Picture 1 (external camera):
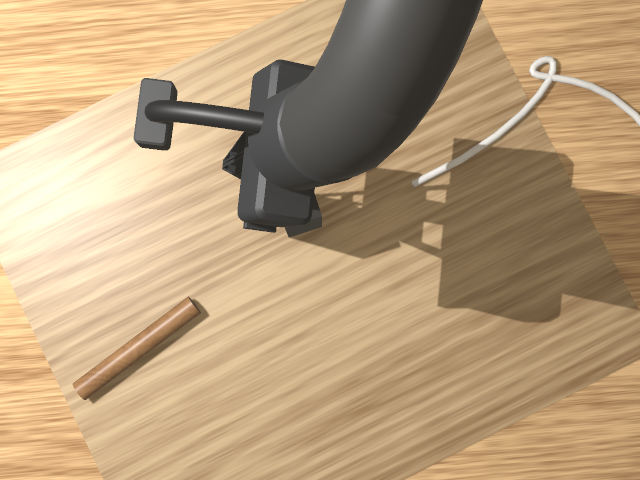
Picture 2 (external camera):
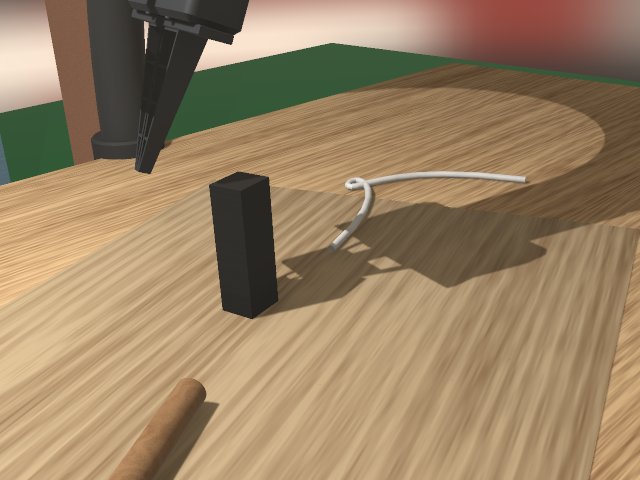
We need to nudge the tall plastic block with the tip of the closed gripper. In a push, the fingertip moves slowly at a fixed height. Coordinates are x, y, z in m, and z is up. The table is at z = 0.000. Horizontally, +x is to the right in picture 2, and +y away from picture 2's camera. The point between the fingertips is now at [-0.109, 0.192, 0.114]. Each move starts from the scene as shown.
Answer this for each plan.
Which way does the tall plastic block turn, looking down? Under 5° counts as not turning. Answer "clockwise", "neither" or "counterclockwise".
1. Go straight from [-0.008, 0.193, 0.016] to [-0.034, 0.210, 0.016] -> counterclockwise
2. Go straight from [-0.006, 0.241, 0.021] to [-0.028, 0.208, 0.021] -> clockwise
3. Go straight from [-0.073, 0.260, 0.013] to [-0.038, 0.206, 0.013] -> clockwise
